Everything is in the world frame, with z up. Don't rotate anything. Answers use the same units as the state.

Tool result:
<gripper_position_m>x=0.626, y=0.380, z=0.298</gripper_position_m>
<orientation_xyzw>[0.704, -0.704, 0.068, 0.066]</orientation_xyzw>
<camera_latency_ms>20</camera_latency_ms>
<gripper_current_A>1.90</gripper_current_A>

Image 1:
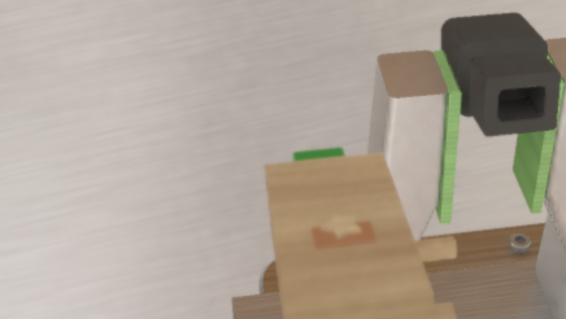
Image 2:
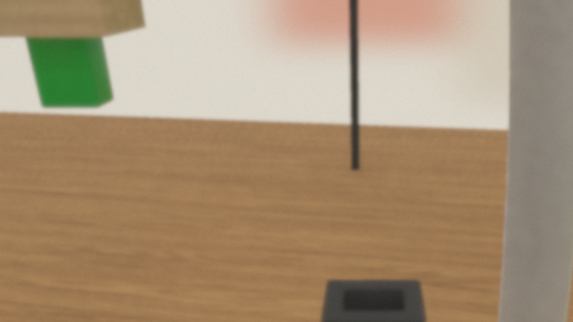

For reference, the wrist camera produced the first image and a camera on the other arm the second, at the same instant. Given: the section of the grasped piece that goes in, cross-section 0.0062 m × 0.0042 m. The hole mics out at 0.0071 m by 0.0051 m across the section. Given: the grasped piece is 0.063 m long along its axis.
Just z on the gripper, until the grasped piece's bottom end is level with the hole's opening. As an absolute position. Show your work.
Now at x=0.626, y=0.380, z=0.298
Move by x=0.000, y=0.000, z=-0.021
x: 0.626 + 0.000 = 0.626
y: 0.380 + 0.000 = 0.380
z: 0.298 - 0.021 = 0.277
Answer: x=0.626, y=0.380, z=0.277
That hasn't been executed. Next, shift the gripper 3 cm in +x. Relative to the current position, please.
x=0.030, y=0.000, z=0.000
